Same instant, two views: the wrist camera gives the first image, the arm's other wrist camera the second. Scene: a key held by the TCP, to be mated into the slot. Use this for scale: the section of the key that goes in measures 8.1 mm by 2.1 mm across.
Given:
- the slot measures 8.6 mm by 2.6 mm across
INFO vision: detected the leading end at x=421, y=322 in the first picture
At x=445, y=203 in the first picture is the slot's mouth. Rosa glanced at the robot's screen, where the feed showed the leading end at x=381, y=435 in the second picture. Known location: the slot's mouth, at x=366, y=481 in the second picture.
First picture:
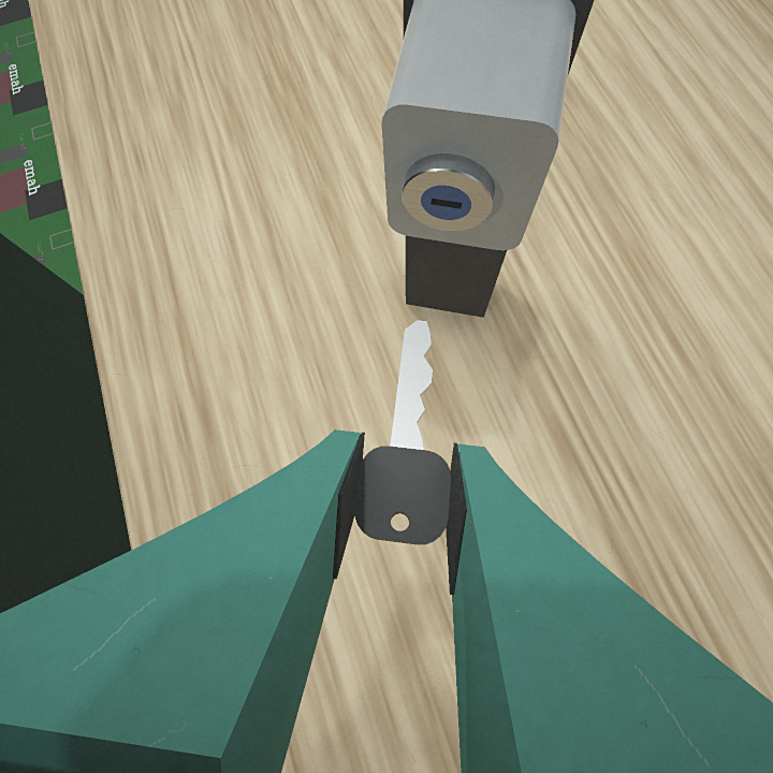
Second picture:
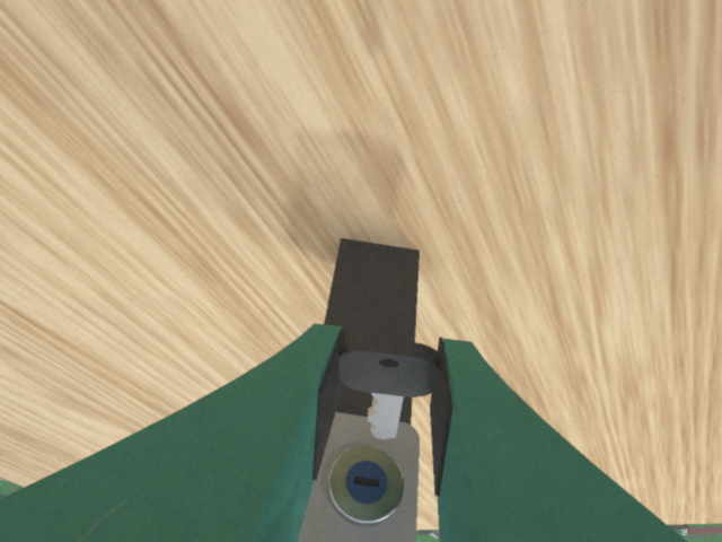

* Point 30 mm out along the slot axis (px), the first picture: x=425, y=300
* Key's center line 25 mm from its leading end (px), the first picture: x=411, y=414
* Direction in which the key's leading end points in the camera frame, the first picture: [0.12, -0.91, 0.39]
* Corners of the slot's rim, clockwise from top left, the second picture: x=354, y=476, x=379, y=479, x=379, y=487, x=353, y=484
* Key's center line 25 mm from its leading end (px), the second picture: x=384, y=402
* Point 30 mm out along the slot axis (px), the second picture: x=378, y=446
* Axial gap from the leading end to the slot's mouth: 36.1 mm
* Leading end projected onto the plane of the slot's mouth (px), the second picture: x=366, y=479
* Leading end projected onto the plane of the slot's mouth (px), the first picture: x=446, y=205
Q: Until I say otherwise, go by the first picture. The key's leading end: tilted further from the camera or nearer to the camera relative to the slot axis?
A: Further
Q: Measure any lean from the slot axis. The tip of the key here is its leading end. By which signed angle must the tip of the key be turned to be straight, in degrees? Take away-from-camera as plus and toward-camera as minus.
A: -7°
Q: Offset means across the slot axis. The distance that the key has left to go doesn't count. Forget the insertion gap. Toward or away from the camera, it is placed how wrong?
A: Too far away from the camera
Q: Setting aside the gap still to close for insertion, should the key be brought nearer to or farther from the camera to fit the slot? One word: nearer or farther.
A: nearer
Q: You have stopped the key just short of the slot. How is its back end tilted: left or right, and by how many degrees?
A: Right, 5°
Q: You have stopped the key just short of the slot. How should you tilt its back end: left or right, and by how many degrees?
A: Left, 5°
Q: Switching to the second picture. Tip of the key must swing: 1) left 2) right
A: 1
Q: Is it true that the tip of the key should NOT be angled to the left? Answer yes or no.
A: no
